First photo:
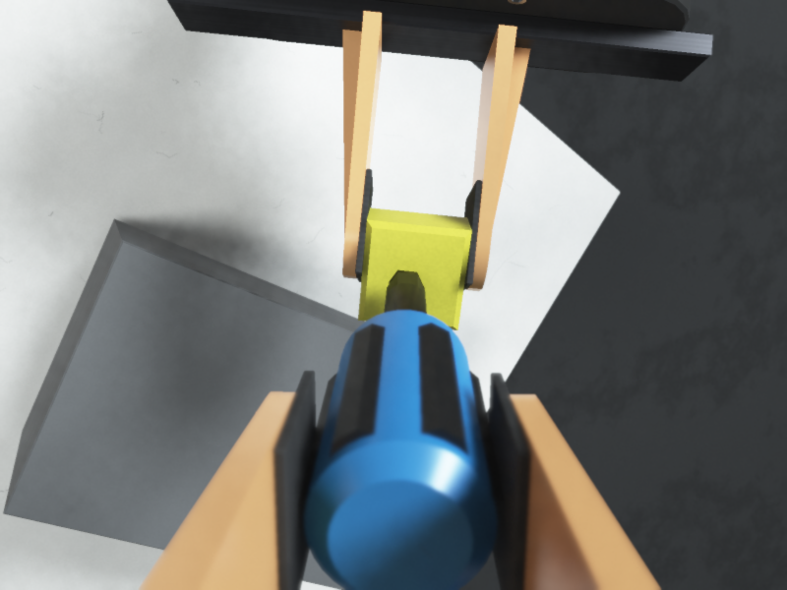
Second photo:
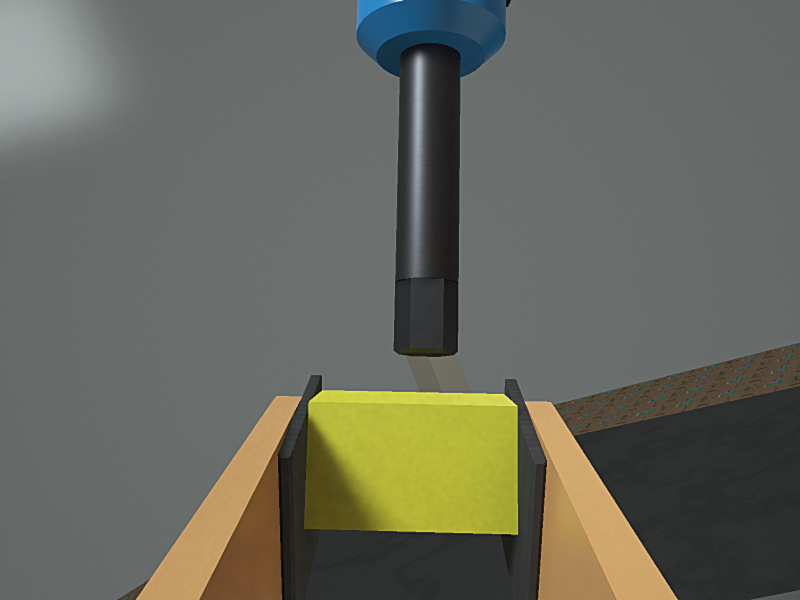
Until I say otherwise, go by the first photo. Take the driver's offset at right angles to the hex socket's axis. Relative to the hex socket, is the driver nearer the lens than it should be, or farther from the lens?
Nearer

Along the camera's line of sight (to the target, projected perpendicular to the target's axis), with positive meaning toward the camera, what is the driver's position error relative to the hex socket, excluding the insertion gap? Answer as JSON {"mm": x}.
{"mm": 1.4}
